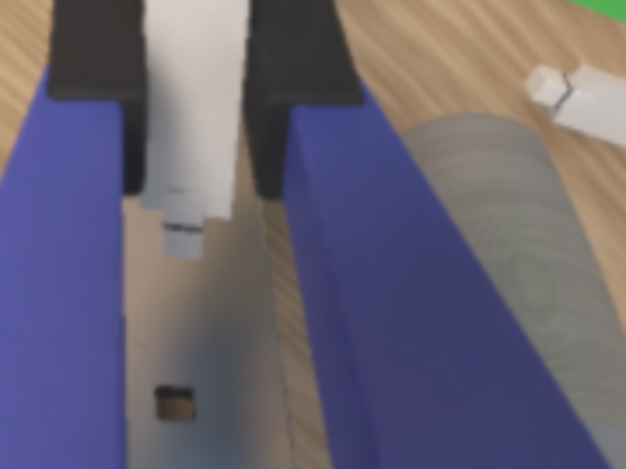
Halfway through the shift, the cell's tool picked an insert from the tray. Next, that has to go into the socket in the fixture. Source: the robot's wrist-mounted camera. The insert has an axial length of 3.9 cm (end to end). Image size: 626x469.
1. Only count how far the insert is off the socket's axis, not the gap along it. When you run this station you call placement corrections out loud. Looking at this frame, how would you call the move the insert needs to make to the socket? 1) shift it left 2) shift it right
2
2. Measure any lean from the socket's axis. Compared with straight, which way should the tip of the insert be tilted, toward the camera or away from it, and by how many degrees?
Away from the camera, 7°
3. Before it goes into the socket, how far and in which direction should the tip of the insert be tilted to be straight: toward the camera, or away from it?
7° away from the camera
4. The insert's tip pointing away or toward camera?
toward
